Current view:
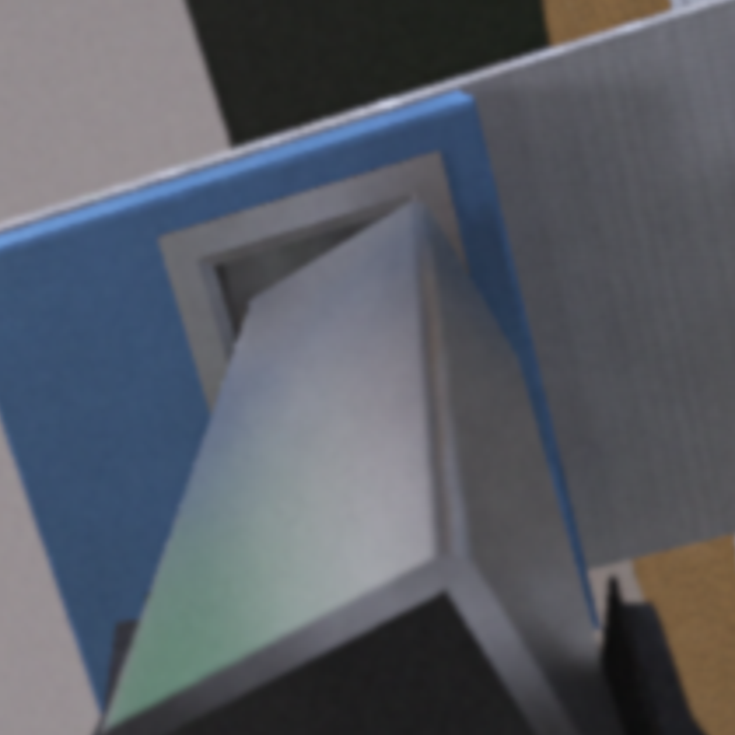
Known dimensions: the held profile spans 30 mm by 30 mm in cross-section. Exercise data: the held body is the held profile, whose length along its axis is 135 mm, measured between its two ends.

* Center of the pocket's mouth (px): (333, 333)
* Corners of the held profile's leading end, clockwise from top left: (244, 303), (422, 194), (524, 369), (347, 467)
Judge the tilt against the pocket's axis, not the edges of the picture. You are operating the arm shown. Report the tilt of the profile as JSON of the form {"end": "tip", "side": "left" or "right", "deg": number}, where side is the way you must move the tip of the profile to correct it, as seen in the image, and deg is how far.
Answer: {"end": "tip", "side": "left", "deg": 2}
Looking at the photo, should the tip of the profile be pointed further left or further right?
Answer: It should be pointed further left.
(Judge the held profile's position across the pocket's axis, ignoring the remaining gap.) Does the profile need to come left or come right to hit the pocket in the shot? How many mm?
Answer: Left, 7.1 mm
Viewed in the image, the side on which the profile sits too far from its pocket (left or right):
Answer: Right
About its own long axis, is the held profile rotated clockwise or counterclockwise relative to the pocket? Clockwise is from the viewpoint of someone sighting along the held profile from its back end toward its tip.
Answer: Counterclockwise
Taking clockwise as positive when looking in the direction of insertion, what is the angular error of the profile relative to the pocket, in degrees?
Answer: -16°
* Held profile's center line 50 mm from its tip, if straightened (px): (401, 412)
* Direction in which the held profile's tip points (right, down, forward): [0.16, -0.39, 0.91]
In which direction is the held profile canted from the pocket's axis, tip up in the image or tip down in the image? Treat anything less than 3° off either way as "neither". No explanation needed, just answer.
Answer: Up
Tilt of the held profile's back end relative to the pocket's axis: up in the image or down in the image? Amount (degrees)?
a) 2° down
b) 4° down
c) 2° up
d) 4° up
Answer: b
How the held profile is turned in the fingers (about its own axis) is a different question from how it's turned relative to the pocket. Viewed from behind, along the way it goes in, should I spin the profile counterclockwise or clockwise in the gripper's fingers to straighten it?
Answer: clockwise
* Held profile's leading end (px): (383, 336)
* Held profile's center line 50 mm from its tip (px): (381, 441)
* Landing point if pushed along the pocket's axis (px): (380, 322)
